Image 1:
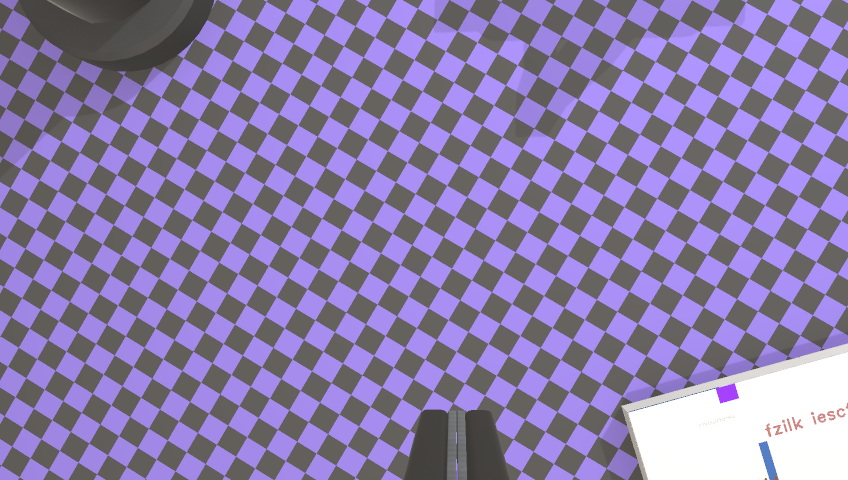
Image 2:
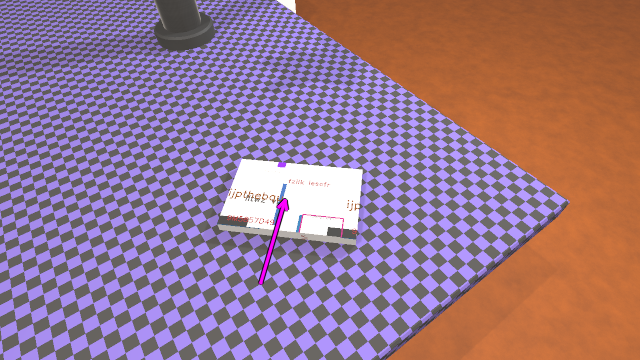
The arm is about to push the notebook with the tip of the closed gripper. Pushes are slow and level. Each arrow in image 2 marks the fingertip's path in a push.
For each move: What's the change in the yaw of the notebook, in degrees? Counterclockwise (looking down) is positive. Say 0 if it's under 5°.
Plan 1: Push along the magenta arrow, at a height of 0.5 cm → -18
